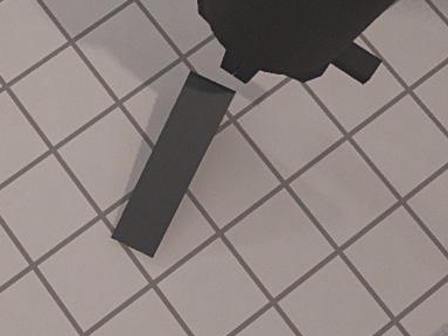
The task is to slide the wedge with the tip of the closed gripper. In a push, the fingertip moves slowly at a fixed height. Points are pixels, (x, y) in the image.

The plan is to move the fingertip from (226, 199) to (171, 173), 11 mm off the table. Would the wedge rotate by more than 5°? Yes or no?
Yes
